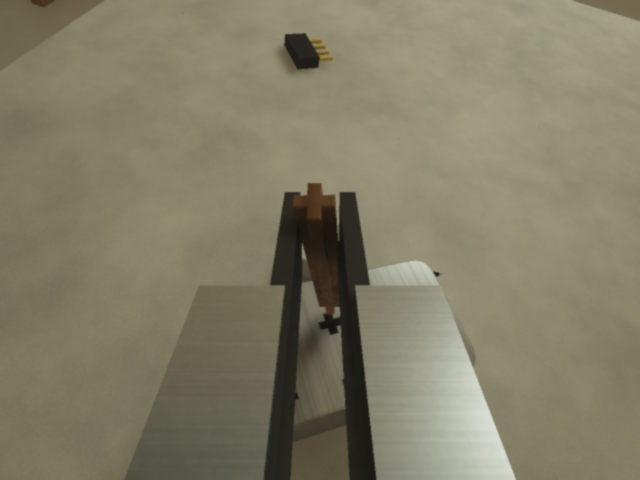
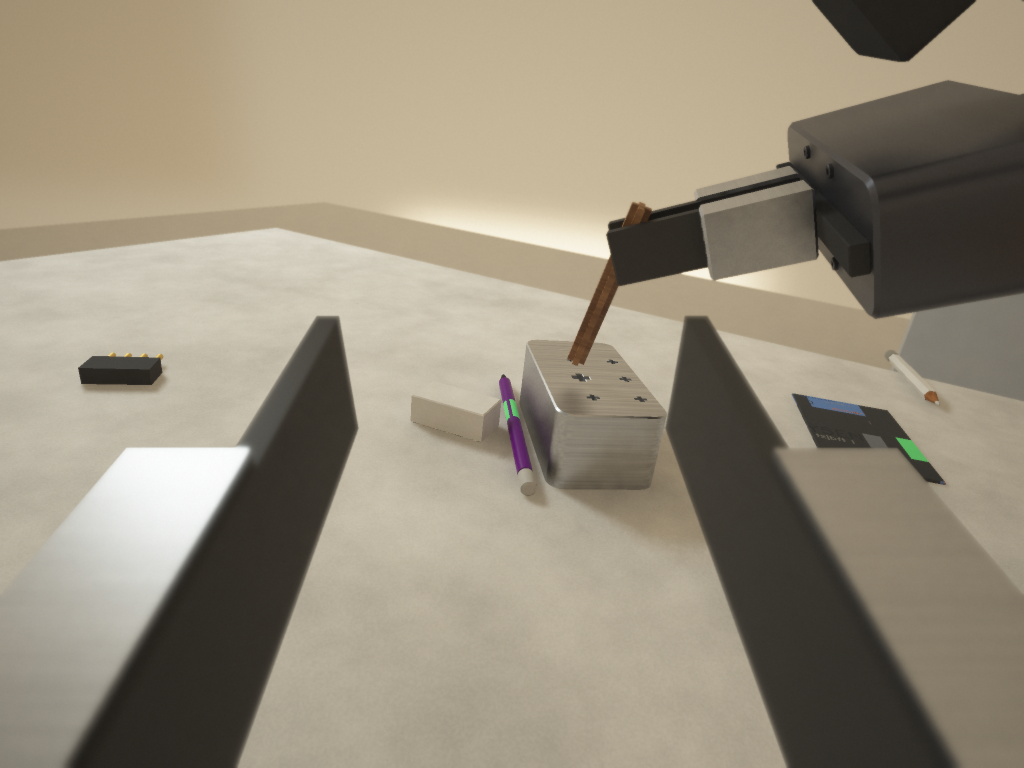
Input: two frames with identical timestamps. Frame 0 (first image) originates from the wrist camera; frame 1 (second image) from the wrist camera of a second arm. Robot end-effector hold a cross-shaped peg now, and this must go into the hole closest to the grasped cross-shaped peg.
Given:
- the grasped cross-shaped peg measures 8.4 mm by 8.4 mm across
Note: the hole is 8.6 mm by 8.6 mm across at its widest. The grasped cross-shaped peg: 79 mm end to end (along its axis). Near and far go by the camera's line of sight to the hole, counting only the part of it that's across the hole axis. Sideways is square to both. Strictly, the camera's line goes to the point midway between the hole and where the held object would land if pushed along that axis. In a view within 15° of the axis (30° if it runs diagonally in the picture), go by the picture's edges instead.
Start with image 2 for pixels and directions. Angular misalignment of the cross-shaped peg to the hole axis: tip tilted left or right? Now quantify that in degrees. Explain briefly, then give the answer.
Tip at (575, 360)
50 mm back along its center line: (614, 269)
If it were straight, that would be at (592, 255)
The difference has a component of 24.5 px right
At about 2.32 px/mm, that's 24.5 / 2.32 = 10.6 mm
Its upper end leans asin(10.6 / 50) = 12° that way, so its tip points left
Answer: left, 12°

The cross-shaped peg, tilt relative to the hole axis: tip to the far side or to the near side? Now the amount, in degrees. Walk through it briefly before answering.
If it were straight, the cross-shaped peg would be seen about 69° from end-on
It's seen about 57° from end-on
Its upper end leans 69 - 57 = 12° to the near side, so its tip points to the far side
Answer: far side, 12°

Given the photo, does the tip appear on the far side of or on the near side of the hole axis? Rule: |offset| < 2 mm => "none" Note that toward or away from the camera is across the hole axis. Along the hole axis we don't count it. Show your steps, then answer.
Image 2: tip at (575, 360), hole at (581, 377)
Image 1: tip at (330, 303), hole at (330, 323)
Let g be the gap along the axis, d the offset away from image 2's camera, and s the offset to the right in image 2
s ≈ -3.8 mm
In image 2 it looks 7.5 mm out along the axis: 0.93 g + 0.38 d = 7.5
In image 1 it looks -2.7 mm across the axis (right is positive): 0.93 d + 0.38 s = -2.7
Solving: g = 8.6 mm, d = -1.4 mm
Answer: none

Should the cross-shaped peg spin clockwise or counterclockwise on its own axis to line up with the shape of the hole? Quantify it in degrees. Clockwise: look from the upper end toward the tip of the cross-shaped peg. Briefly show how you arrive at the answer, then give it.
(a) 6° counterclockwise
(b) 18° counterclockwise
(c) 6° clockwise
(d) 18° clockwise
Across its tip, its midline runs from (567, 357) to (583, 363)
Matched to the hole, that would run from (567, 359) to (583, 362)
So it's rolled about 18° clockwise
Answer: b
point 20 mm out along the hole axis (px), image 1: (340, 298)
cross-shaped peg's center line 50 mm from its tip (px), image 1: (322, 254)
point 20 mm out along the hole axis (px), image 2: (587, 338)
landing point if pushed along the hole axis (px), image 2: (573, 377)
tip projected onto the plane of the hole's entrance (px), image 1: (326, 313)

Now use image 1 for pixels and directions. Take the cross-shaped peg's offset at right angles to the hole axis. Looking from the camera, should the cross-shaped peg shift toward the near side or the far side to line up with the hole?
Near side

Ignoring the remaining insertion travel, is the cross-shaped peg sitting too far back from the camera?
Yes.

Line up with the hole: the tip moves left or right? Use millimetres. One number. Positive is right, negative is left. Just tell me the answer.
2.6

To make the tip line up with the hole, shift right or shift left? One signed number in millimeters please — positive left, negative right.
-2.6
